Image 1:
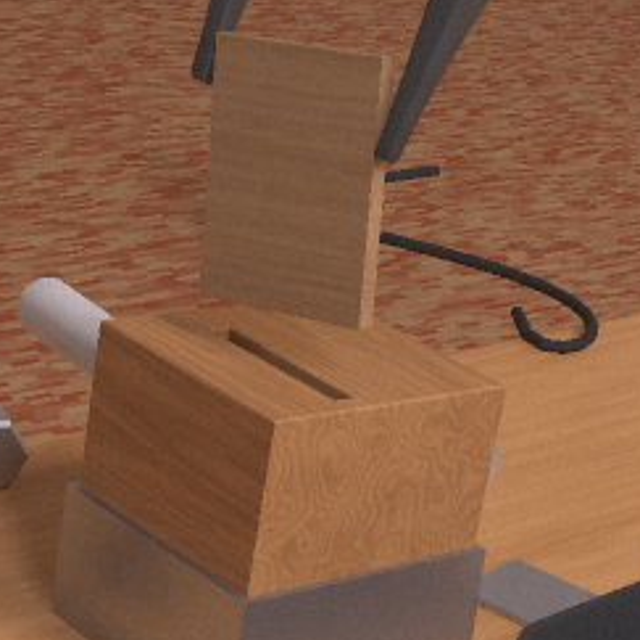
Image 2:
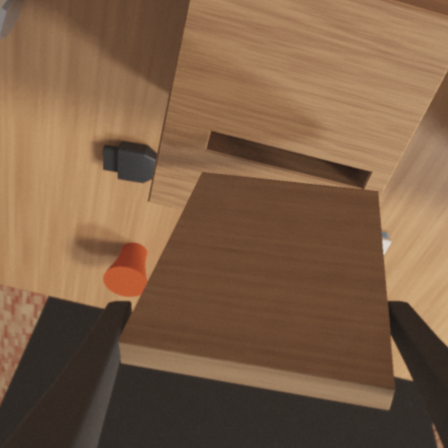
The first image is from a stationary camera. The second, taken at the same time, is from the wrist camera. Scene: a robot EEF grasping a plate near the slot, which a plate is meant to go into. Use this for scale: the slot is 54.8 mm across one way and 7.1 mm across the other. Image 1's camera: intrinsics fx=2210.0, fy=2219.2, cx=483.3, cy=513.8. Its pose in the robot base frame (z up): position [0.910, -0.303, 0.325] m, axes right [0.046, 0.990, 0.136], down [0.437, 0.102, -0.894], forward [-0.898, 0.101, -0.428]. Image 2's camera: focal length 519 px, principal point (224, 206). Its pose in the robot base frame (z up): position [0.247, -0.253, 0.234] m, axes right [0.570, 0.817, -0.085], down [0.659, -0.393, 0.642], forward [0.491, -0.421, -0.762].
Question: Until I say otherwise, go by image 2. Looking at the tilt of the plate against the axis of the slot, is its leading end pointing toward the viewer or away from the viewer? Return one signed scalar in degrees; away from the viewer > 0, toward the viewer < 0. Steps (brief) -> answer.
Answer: Leading end at (287, 189)
50 mm back along its center line: (265, 298)
If it were straight, that would be at (293, 310)
The difference has a component of 11.4 px toward the viewer
At about 3.01 px/mm, that's 11.4 / 3.01 = 3.8 mm
Its back end leans asin(3.8 / 50) = 4° that way, so its leading end points away from the viewer
=> +4

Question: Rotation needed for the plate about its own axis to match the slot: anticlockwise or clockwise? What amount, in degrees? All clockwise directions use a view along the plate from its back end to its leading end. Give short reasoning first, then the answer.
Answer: Across its leading end, its midline runs from (202, 180) to (376, 199)
Matched to the slot, that would run from (204, 162) to (370, 217)
So it's rolled about 14° anticlockwise
=> clockwise, 14°

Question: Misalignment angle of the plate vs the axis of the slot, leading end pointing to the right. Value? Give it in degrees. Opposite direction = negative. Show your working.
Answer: Leading end at (287, 189)
50 mm back along its center line: (265, 298)
If it were straight, that would be at (293, 310)
The difference has a component of 27.6 px to the left
At about 4.33 px/mm, that's 27.6 / 4.33 = 6.4 mm
Its back end leans asin(6.4 / 50) = 7° that way, so its leading end points to the right
=> +7
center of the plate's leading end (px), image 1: (284, 310)
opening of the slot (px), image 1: (280, 362)
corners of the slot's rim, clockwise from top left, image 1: (210, 329), (229, 327), (354, 396), (334, 399)
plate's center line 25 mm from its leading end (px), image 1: (291, 220)
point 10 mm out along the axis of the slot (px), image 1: (286, 328)
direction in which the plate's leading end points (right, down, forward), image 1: [-0.10, 0.96, 0.27]
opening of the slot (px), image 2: (288, 161)
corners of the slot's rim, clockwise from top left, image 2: (211, 131), (370, 172), (362, 189), (206, 150)
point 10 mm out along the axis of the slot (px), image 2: (289, 177)
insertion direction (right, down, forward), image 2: [0.07, -0.59, 0.81]
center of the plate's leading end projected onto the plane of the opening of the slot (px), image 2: (285, 164)
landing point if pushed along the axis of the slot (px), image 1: (275, 362)

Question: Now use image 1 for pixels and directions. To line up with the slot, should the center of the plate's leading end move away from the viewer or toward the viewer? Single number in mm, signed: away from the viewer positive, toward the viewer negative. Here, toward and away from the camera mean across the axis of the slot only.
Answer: +0.5
